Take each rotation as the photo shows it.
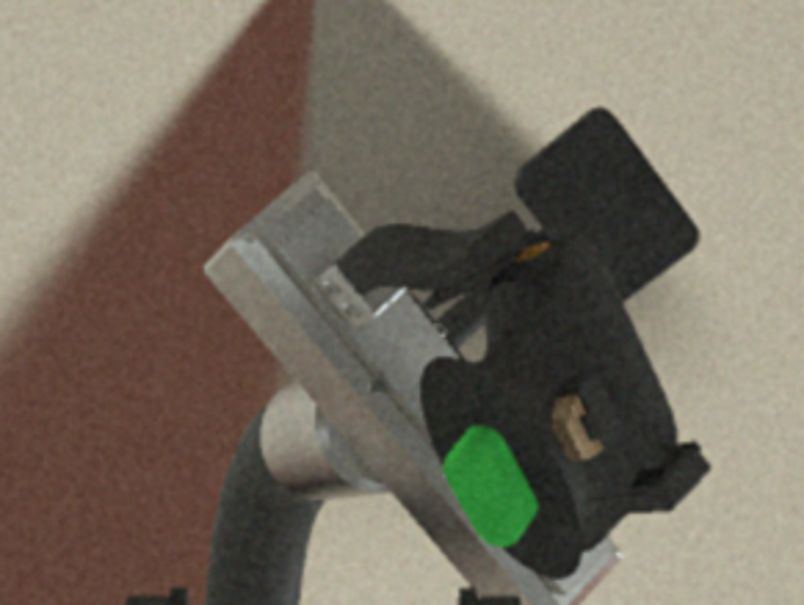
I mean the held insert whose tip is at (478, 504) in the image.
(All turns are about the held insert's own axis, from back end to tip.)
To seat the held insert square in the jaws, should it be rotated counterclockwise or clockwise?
counterclockwise

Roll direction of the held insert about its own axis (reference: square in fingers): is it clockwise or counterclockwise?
clockwise
